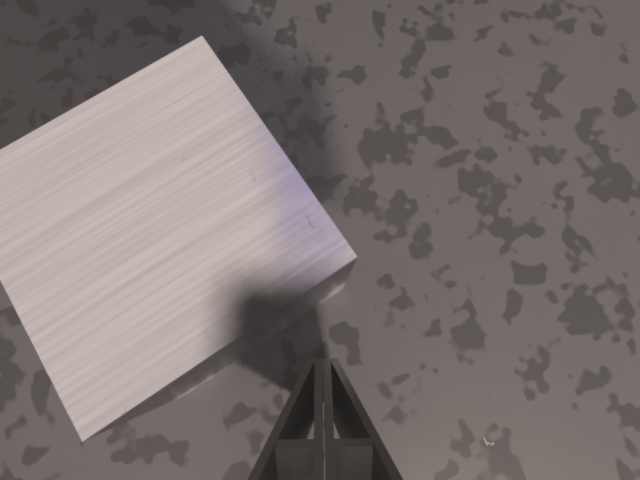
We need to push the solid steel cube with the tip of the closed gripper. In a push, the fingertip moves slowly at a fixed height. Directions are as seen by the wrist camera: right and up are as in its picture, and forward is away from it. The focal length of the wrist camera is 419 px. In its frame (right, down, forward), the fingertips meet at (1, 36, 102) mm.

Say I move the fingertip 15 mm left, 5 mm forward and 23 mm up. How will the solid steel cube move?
It slides, and turns counterclockwise by about 10° (seen from above).
